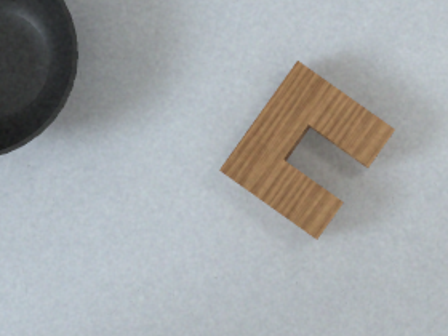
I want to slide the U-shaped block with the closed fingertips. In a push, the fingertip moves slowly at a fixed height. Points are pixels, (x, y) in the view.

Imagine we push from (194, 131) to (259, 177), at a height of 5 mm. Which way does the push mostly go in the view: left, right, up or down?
right

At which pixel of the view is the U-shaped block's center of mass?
(303, 147)

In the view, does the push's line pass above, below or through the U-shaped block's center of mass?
Below it

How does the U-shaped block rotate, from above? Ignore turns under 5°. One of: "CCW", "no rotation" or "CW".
CCW
